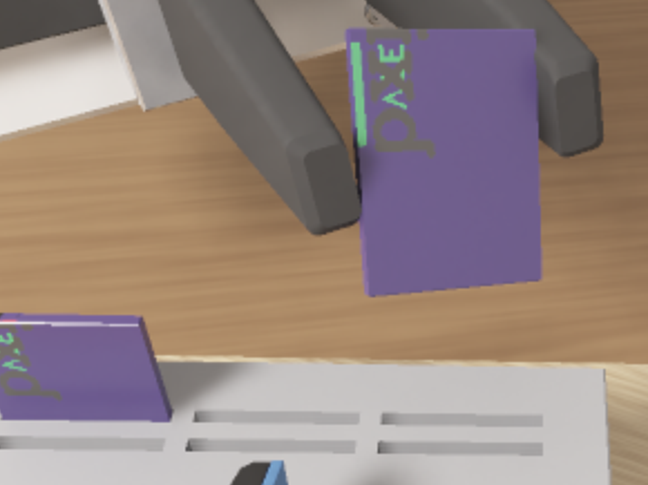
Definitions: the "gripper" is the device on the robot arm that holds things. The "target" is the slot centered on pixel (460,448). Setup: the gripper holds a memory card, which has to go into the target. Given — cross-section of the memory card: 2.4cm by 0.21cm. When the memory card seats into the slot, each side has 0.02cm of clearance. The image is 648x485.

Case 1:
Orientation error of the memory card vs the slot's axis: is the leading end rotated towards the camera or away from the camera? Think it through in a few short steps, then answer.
If it were straight, the memory card would be seen about 49° from end-on
It's seen about 80° from end-on
Its top leans 80 - 49 = 31° away from the camera, so its leading end points towards the camera
Answer: towards
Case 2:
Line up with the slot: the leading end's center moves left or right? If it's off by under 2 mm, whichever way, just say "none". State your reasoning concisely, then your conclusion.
Leading end at [455, 287], slot at [460, 448]
Gap along the axis ≈ 29.4 mm
Pushed straight in, it lands at [462, 437]
Its miss has a component of 2.0 px right
Scale that way ≈ 6.75 px/mm
Offset = 2.0 / 6.75 = 0.3 mm
Answer: none
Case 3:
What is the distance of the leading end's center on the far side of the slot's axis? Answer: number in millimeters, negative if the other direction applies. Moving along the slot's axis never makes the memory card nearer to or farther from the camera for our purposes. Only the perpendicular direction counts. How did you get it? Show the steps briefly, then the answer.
Leading end at [455, 287], slot at [460, 448]
Gap along the axis ≈ 29.4 mm
Pushed straight in, it lands at [462, 437]
Its miss has a component of 10.9 px away from the camera
Scale that way ≈ 5.0 px/mm
Offset = 10.9 / 5.0 = 2.2 mm
Answer: 2.2
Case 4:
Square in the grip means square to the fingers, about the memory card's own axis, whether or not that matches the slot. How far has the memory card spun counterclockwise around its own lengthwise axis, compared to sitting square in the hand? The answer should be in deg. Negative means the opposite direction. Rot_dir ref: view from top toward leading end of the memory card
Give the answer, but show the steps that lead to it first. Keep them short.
Across its leading end, its midline runs from [366, 296] to [538, 279]
Square in the fingers, that would run from [364, 295] to [541, 280]
So it's rolled about 5° counterclockwise
Answer: 5
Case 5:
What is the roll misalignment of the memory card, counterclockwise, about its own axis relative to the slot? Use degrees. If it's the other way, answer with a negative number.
25
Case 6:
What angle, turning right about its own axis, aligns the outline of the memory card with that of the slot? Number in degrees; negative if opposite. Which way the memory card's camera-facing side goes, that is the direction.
-25
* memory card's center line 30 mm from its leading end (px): [443, 46]
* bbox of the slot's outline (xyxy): [376, 440, 543, 455]
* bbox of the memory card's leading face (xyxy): [364, 278, 542, 297]
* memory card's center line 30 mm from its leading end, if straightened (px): [446, 83]
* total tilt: 31°
